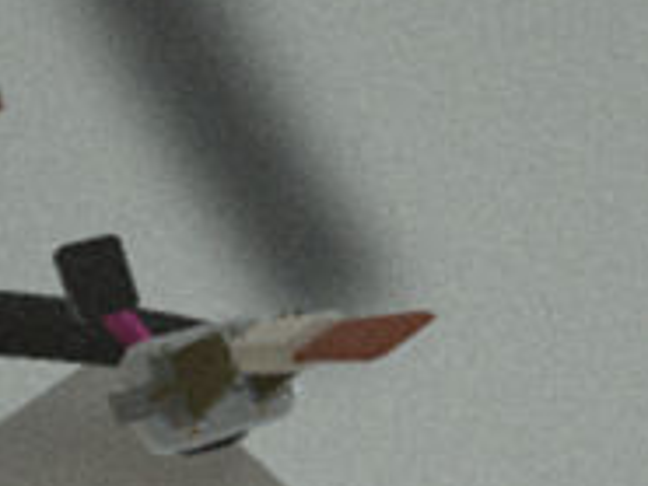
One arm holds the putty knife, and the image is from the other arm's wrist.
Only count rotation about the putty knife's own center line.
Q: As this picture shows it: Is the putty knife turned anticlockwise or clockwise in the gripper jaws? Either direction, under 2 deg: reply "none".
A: anticlockwise
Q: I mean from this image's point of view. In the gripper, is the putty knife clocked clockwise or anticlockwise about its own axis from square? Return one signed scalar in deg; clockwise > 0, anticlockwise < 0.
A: -18
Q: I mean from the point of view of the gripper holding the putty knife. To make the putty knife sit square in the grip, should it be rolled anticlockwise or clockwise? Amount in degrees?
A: anticlockwise, 18 deg
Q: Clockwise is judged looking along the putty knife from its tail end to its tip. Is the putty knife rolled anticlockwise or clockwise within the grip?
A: clockwise
